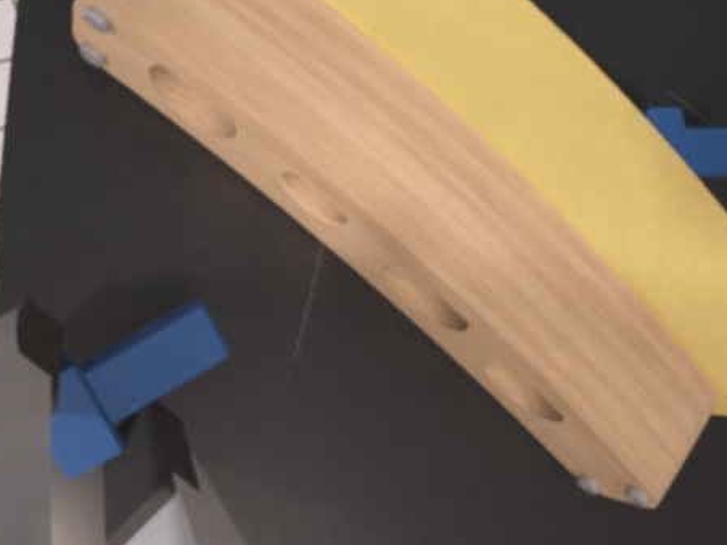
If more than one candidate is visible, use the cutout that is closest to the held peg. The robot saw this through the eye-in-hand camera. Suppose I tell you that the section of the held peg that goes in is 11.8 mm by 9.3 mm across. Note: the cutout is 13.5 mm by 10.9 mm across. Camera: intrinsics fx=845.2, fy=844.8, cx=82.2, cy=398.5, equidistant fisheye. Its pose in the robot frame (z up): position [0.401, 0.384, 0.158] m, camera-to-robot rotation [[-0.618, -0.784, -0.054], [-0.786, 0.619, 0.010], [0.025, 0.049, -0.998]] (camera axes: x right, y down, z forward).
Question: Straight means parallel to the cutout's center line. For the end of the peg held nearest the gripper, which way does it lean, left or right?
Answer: left

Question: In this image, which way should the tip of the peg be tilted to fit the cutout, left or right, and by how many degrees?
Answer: Left, 21 degrees

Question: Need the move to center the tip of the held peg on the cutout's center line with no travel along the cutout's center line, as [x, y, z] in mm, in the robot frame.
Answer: [0.2, 0.0, 3.4]

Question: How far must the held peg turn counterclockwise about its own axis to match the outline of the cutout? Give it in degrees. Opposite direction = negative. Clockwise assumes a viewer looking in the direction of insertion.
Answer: 12

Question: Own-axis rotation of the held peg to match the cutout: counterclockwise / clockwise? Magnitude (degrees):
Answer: 12° counterclockwise

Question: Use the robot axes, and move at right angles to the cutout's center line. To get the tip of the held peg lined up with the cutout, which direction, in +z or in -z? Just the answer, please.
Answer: +z

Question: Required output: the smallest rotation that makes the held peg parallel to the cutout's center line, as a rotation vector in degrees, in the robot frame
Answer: [0, 0, 21]

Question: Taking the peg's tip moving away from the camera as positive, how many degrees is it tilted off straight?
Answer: 3°

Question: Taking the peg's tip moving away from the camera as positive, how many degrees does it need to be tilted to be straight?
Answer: -3°

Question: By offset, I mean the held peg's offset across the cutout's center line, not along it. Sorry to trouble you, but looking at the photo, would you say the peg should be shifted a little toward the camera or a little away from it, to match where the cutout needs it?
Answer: toward

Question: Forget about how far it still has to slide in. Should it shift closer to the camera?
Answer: Yes

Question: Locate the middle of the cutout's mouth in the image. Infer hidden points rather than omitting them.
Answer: x=313, y=199

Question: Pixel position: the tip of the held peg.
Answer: x=213, y=326

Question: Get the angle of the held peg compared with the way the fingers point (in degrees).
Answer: 79

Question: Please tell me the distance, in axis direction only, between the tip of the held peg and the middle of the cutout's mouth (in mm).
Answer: 28.1

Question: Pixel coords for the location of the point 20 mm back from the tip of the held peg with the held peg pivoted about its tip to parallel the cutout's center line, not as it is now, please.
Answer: x=142, y=417

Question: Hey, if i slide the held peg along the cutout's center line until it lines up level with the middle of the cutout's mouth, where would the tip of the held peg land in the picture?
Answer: x=308, y=203
